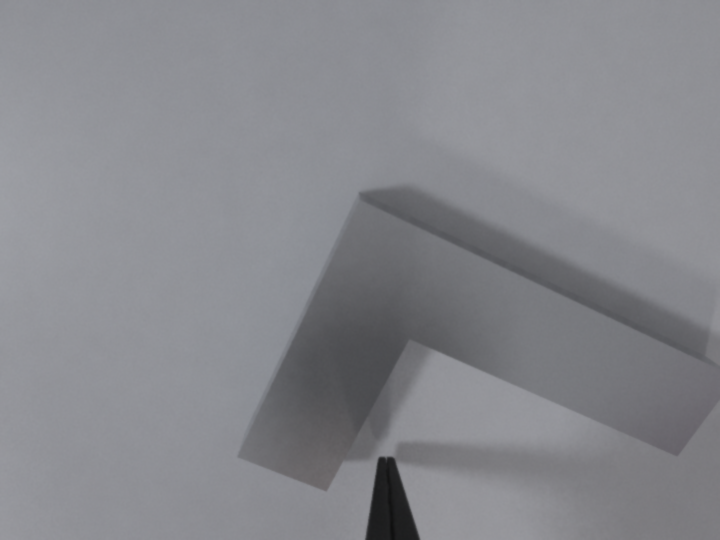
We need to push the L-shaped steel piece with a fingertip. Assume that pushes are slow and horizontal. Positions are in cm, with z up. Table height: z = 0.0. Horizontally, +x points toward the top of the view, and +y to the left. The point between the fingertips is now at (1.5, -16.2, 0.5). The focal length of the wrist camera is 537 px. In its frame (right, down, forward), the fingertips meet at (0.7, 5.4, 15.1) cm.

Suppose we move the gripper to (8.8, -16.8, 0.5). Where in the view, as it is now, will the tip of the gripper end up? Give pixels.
(412, 204)

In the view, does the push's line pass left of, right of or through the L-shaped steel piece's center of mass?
Left of it

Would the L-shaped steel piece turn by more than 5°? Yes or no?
Yes

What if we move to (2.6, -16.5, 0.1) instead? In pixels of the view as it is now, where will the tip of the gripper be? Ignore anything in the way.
(396, 422)

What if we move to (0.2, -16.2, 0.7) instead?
(383, 507)

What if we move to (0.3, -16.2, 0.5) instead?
(383, 499)
